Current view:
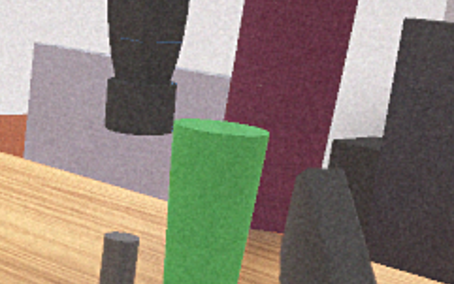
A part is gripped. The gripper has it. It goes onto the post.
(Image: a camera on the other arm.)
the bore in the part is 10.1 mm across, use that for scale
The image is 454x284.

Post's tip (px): [122, 236]
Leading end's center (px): [138, 129]
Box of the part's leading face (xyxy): [104, 123, 173, 135]
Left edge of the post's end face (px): [104, 234]
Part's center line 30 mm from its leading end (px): [146, 13]
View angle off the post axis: 76°
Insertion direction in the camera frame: [-0.11, 0.97, 0.24]
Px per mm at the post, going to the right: 3.7
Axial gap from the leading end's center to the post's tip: 29.0 mm
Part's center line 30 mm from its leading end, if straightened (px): [152, 13]
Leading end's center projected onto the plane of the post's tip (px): [126, 235]
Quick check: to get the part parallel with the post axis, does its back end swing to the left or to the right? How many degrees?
Right, 3°
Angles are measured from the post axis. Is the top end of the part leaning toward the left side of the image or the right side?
Left side
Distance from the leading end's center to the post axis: 1.9 mm
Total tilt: 3°
